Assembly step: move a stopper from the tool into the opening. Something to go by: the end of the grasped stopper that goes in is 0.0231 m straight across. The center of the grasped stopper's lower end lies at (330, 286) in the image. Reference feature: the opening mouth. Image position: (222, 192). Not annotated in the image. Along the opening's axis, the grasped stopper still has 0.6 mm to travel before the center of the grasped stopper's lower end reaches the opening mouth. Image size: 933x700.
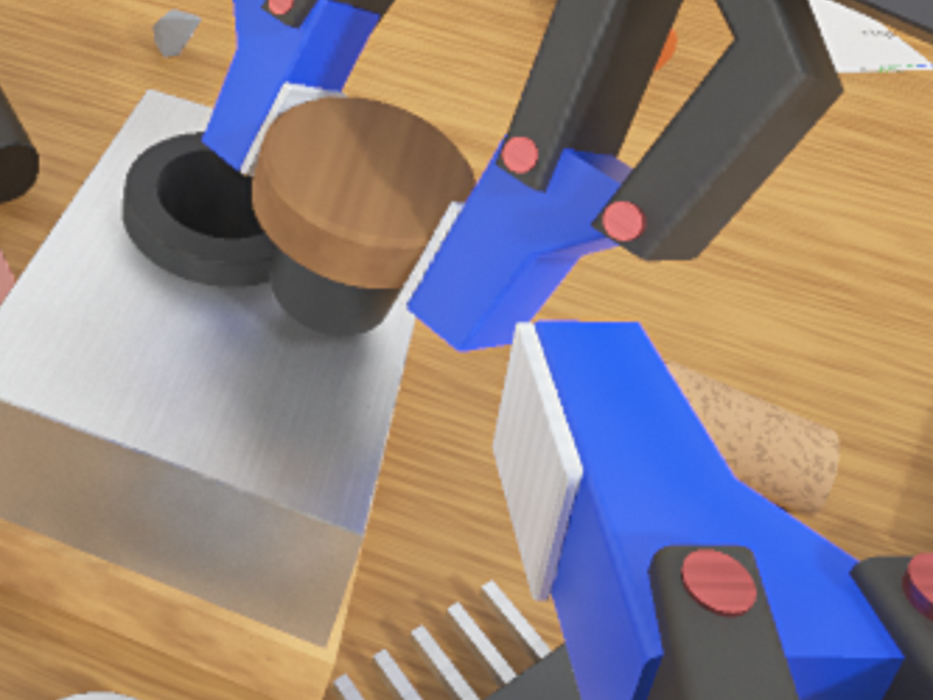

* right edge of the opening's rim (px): (287, 206)
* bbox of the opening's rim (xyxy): [156, 149, 287, 238]
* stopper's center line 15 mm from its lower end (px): (351, 221)
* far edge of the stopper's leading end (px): (337, 243)
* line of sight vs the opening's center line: 49°
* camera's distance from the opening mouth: 19.8 cm
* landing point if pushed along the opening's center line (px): (330, 289)
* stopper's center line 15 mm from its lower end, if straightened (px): (348, 217)
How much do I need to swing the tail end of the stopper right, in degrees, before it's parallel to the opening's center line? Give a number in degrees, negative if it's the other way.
-2
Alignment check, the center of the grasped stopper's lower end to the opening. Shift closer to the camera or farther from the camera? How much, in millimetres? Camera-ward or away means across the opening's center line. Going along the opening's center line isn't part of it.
17 mm farther
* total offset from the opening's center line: 27 mm
